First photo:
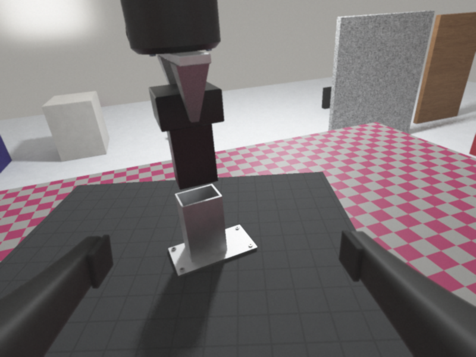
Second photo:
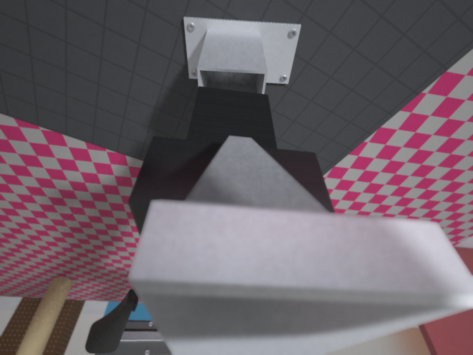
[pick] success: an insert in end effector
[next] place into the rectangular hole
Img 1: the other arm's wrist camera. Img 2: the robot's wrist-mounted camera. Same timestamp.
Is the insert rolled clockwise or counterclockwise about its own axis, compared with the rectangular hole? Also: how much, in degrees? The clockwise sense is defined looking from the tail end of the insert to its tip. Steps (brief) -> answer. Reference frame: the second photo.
Across its tip, its midline runs from [200, 106] to [261, 113]
Matched to the rectangular hole, that would run from [200, 108] to [261, 111]
So it's rolled about 4° clockwise
Answer: clockwise, 4 deg

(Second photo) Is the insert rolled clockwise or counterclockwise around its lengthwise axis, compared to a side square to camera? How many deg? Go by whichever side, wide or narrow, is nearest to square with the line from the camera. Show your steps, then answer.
Across its tip, its midline runs from [200, 106] to [261, 113]
Square to the camera, that would run from [200, 108] to [261, 111]
So it's rolled about 5° clockwise
Answer: clockwise, 5 deg

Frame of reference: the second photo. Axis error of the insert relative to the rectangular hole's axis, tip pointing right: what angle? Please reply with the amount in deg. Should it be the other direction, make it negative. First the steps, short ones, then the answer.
Tip at [231, 109]
20 mm back along its center line: [230, 130]
If it were straight, that would be at [230, 130]
The difference has a component of 0.0 px right
At about 1.87 px/mm, that's 0.0 / 1.87 = 0.0 mm
Its tail end leans asin(0.0 / 20) = 0° that way
Answer: 0

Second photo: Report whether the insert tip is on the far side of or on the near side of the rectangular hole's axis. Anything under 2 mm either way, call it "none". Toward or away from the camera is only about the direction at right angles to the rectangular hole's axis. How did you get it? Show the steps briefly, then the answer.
The second photo: tip at [231, 109], rectangular hole at [231, 92]
The first photo: tip at [196, 180], rectangular hole at [198, 194]
Let g be the gap along the axis, d the offset away from the second photo's camera, and s the offset to the right in the second photo
s ≈ 0.2 mm
In the second photo it looks 9.5 mm out along the axis: 0.47 g + 0.88 d = 9.5
In the first photo it looks 14.6 mm out along the axis: 0.87 g - 0.48 d + 0.12 s = 14.6
Solving: g = 17.5 mm, d = 1.4 mm
Answer: none
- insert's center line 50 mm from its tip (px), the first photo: [189, 132]
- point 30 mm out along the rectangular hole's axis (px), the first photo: [194, 168]
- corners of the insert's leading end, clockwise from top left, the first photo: [176, 179], [210, 172], [216, 181], [180, 189]
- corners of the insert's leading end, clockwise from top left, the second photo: [201, 87], [265, 95], [257, 129], [200, 123]
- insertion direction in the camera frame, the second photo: [0.00, -0.74, 0.67]
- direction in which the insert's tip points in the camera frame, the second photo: [0.00, -0.74, 0.67]
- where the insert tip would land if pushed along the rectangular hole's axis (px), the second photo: [231, 94]
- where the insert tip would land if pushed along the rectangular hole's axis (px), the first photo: [198, 195]
